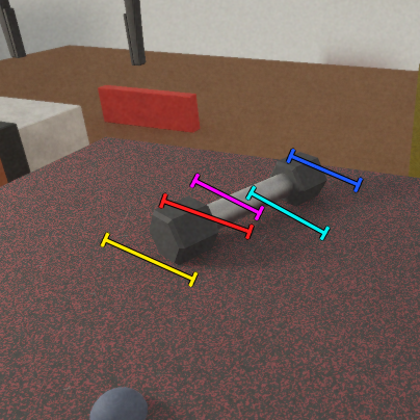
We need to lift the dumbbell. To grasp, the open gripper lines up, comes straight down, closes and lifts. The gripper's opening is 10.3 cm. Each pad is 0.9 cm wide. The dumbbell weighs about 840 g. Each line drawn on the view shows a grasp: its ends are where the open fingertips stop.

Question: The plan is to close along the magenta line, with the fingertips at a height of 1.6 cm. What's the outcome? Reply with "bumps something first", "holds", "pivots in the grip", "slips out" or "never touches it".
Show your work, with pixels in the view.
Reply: Open fingertips: (194, 180) and (259, 213)
Way in: clear.
The fingers overlap it by 1.8 cm from their tips.
Width at the pads: 2.3 cm
Once gripped, the pads press on it head-on.
Weight: about 840 g
Center of mass: (246, 201), 0.1 cm horizontally from the middle of where it's gripped
The pads can hold that.
Answer: holds
